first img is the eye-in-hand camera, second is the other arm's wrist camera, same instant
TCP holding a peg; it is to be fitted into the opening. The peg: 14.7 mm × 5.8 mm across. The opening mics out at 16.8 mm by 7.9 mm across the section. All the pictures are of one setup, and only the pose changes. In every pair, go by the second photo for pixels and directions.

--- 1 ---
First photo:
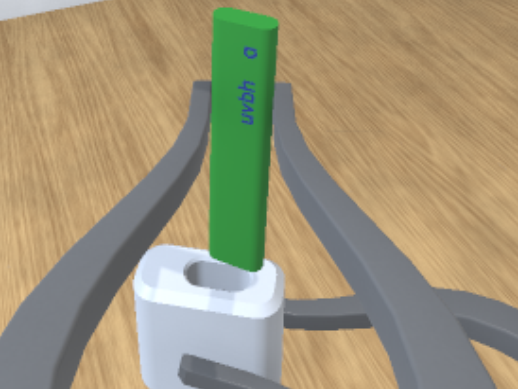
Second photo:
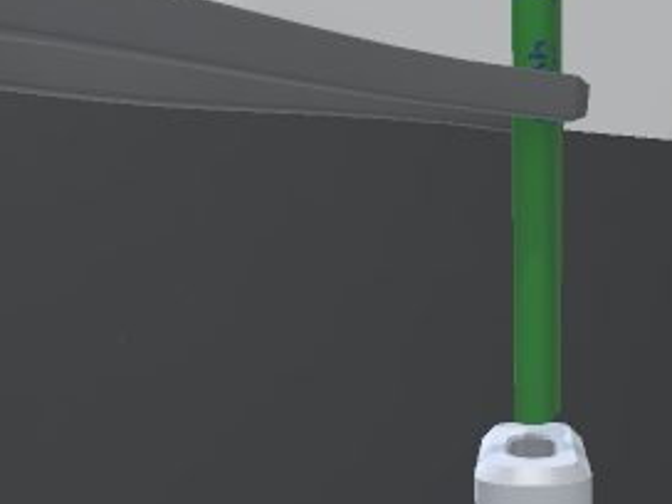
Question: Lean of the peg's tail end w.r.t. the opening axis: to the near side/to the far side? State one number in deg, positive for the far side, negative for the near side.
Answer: -2

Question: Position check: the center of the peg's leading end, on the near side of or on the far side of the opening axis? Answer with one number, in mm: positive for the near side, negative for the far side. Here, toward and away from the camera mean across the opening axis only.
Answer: 4.6

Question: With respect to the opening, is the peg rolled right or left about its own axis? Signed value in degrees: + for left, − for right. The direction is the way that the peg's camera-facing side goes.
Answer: 12

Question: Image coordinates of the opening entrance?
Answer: (533, 445)

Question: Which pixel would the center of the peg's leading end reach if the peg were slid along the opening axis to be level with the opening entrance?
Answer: (538, 451)

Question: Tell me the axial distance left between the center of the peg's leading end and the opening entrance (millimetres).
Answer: 6.0 mm

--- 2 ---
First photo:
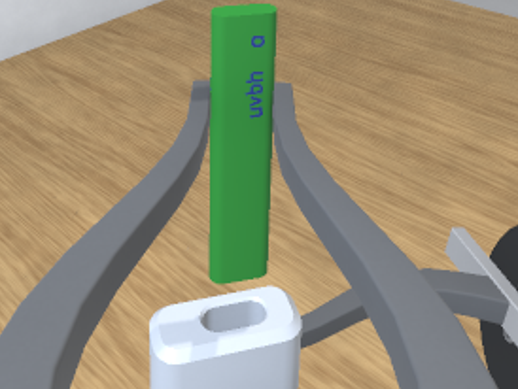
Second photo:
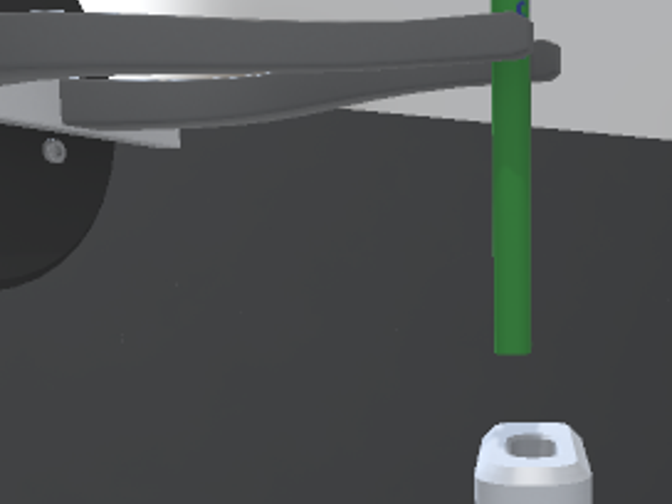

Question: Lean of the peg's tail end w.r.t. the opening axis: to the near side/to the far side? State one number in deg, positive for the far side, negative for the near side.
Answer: 0

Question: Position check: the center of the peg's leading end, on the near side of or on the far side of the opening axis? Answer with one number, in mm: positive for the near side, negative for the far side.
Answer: -0.1

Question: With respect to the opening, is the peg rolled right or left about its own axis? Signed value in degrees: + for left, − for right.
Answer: 1

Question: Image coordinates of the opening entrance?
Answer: (533, 445)

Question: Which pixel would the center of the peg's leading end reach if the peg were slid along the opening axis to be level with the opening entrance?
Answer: (514, 445)

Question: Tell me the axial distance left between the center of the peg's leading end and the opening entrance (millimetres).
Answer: 16.1 mm

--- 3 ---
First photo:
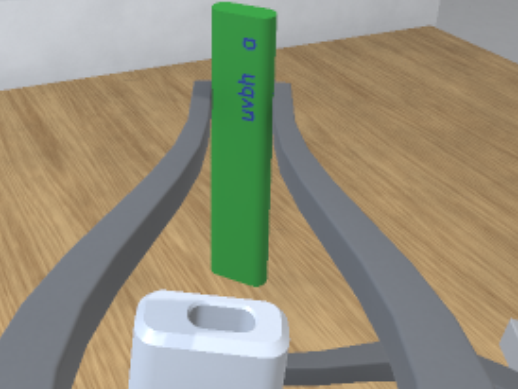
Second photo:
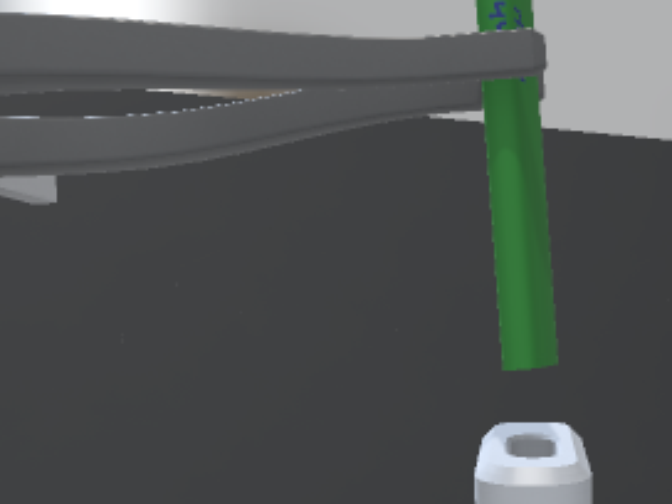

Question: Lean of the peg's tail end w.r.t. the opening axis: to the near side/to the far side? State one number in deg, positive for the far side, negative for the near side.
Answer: 5

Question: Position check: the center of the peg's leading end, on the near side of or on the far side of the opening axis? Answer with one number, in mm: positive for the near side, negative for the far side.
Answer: 2.5

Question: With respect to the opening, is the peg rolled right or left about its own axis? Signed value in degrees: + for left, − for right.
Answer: 21

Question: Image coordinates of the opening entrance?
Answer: (533, 445)

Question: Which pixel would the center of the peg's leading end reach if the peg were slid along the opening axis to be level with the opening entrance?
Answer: (531, 448)

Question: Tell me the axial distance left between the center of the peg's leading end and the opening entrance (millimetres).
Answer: 13.5 mm

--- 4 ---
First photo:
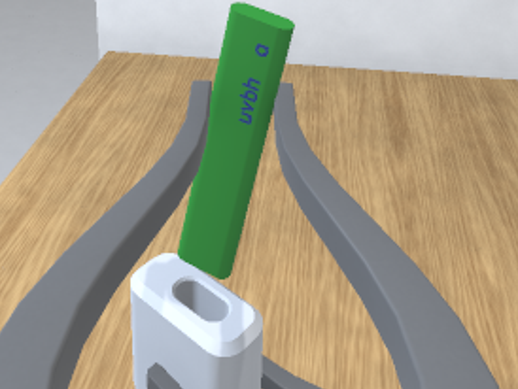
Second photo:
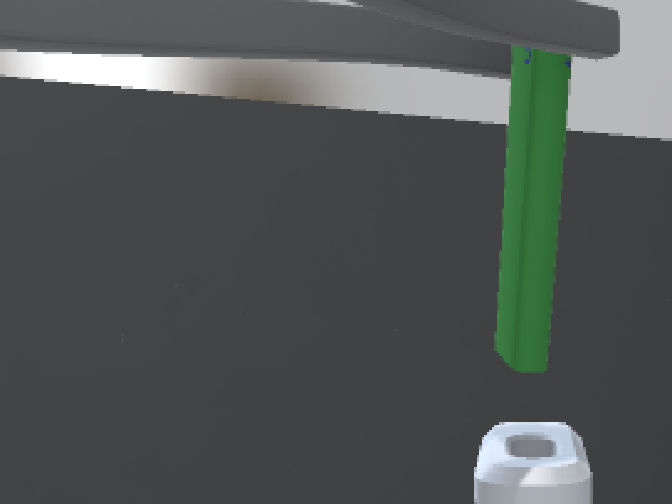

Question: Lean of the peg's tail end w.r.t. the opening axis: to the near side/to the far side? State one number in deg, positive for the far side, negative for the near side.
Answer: -10

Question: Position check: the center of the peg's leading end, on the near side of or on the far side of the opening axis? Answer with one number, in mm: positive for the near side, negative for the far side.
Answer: 3.0

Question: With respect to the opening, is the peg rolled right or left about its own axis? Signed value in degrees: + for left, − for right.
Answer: -18

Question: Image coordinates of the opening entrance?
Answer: (533, 445)

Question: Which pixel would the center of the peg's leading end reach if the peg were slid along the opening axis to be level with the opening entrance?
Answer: (520, 449)

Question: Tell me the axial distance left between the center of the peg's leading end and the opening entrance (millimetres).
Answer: 15.0 mm

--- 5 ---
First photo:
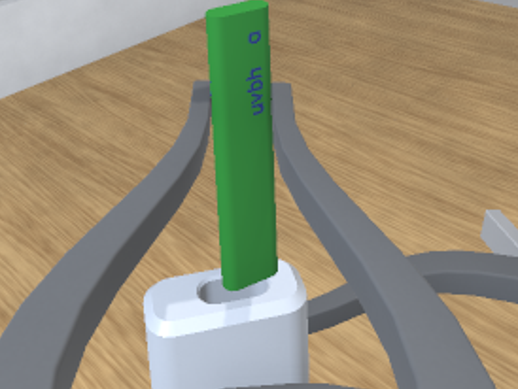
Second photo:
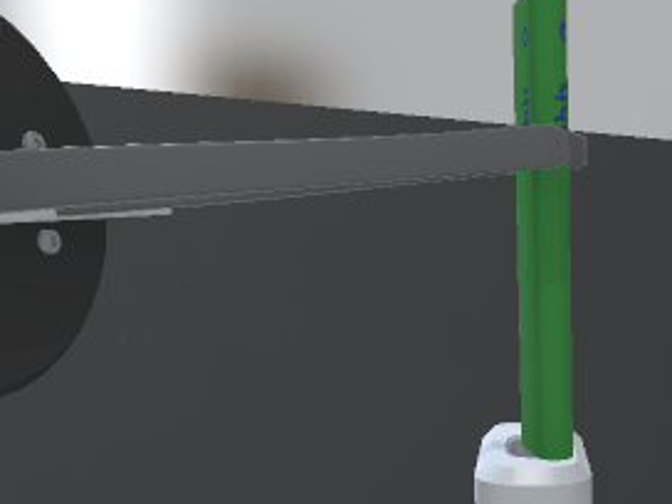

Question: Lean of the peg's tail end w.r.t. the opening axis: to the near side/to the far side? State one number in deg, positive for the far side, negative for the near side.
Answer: 0

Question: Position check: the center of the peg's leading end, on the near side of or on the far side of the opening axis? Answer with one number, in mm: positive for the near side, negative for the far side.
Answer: 4.6

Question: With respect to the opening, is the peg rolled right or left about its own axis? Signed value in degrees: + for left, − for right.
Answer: -15

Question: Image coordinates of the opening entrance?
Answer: (533, 445)

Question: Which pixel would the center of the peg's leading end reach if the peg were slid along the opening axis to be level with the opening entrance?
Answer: (546, 451)

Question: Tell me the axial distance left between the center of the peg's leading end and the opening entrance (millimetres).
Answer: 0.2 mm

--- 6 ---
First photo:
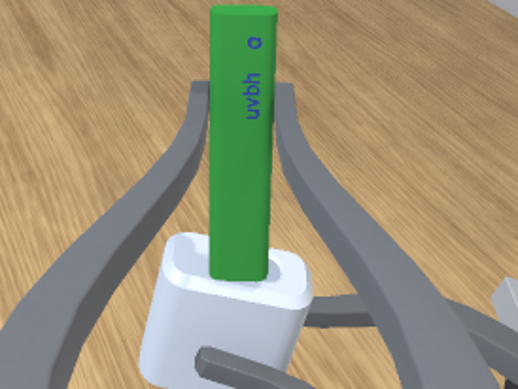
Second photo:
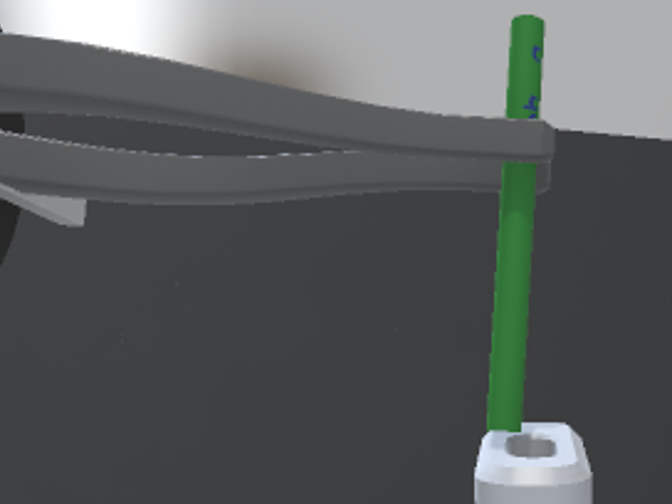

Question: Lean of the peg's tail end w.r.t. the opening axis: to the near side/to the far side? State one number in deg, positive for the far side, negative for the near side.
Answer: 12

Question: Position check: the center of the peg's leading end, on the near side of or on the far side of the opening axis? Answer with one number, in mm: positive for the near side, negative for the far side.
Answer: -3.2

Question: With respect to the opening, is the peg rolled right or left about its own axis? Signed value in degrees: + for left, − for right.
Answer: 0

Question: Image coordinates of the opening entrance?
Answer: (533, 445)

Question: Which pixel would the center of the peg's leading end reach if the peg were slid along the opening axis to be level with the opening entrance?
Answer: (504, 441)

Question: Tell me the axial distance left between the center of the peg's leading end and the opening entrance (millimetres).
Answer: 1.7 mm
